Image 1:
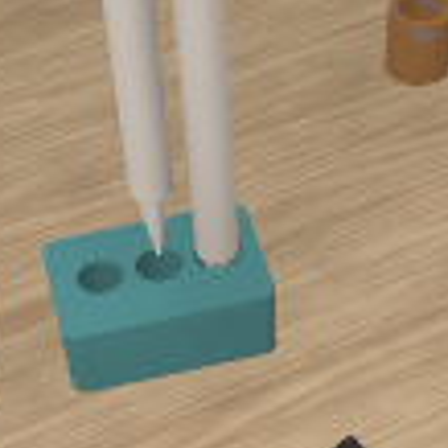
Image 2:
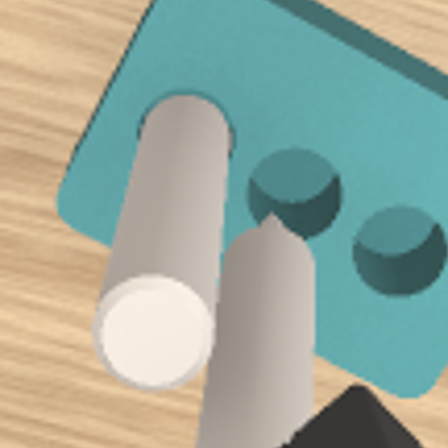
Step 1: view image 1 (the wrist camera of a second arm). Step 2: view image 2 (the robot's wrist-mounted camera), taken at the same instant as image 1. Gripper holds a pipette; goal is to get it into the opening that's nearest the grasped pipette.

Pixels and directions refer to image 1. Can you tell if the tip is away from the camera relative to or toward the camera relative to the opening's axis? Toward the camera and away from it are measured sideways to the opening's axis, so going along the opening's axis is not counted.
Away
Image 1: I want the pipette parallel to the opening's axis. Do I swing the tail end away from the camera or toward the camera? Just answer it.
Toward
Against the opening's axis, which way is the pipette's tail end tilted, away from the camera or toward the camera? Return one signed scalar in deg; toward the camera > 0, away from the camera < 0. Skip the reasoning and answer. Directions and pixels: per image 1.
-1.9
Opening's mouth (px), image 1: (159, 264)
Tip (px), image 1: (159, 252)
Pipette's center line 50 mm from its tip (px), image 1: (138, 80)
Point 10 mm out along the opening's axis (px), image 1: (155, 234)
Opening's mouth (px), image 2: (294, 195)
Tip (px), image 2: (272, 220)
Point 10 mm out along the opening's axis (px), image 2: (295, 216)
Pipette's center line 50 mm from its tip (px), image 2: (261, 360)
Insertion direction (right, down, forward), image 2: [0.00, -0.40, 0.92]
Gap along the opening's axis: 0.2 mm
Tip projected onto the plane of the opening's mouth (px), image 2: (272, 220)
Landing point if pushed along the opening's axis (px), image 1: (159, 253)
